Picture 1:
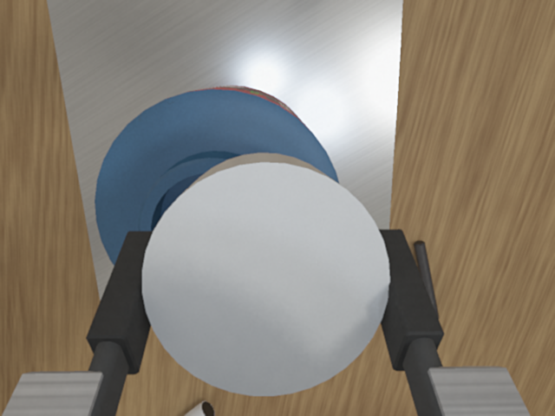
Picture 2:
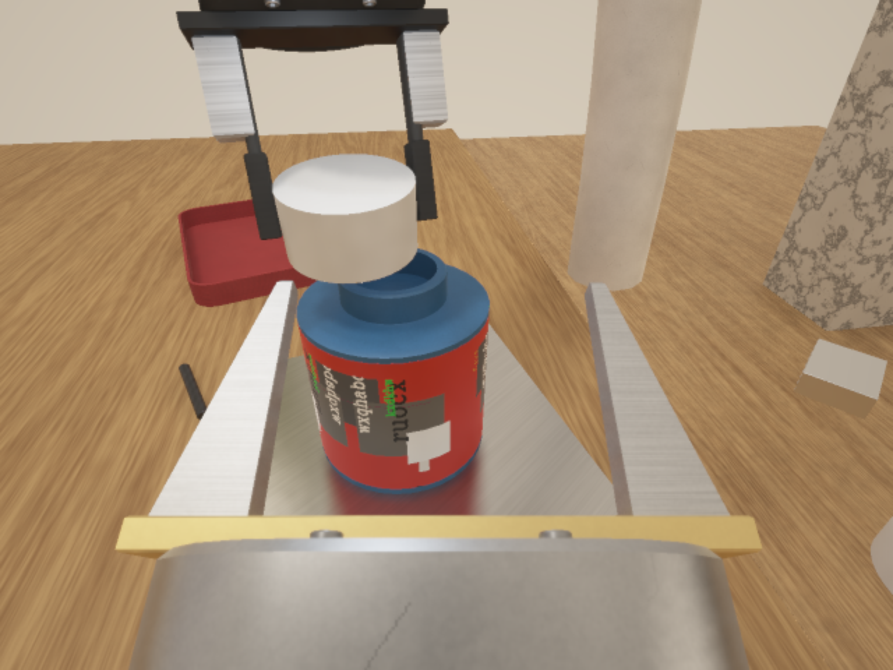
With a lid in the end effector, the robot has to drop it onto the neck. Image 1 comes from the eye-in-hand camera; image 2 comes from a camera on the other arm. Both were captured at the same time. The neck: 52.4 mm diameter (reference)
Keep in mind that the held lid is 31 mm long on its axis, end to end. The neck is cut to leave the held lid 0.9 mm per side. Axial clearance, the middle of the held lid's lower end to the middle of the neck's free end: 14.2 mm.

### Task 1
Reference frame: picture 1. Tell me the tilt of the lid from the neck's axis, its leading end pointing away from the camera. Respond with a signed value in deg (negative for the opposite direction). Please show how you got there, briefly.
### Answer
Leading end at (264, 246)
30 mm back along its center line: (267, 284)
If it were straight, that would be at (264, 297)
The difference has a component of 12.4 px nearer to the camera
At about 3.8 px/mm, that's 12.4 / 3.8 = 3.3 mm
Its rear end leans asin(3.3 / 30) = 6° that way, so its leading end points further from the camera
=> 6
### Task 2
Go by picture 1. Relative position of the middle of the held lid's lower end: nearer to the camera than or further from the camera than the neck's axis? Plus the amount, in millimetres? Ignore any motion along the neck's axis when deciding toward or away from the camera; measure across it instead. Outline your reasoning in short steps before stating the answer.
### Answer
Picture 1: leading end at (264, 246), neck at (214, 234)
Picture 2: leading end at (353, 246), neck at (392, 268)
Let g be the gap along the axis, d the offset away from picture 1's camera, and s the offset to the right in picture 1
s ≈ 16.6 mm
In picture 1 it looks -0.9 mm out along the axis: 0.38 g + 0.91 d - 0.14 s = -0.9
In picture 2 it looks 10.5 mm out along the axis: 0.89 g + 0.46 d - 0.01 s = 10.5
Solving: g = 14.3 mm, d = -4.4 mm
=> nearer, 4.4 mm
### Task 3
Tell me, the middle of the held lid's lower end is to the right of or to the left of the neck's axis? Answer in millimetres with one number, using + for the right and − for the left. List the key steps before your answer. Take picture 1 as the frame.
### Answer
Leading end at (264, 246), neck at (214, 234)
Gap along the axis ≈ 14.2 mm
Pushed straight on, it lands at (264, 230)
Its miss has a component of 48.6 px to the right
Scale that way ≈ 2.94 px/mm
Offset = 48.6 / 2.94 = 16.5 mm
=> 16.5
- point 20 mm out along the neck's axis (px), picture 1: (206, 259)
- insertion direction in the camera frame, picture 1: [-0.02, -0.30, 0.95]
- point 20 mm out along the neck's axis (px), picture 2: (389, 229)
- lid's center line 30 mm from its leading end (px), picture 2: (345, 183)
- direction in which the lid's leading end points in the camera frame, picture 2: [-0.01, 0.75, 0.66]
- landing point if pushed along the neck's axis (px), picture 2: (356, 275)
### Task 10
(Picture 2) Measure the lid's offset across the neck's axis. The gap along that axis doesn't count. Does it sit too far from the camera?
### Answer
No.
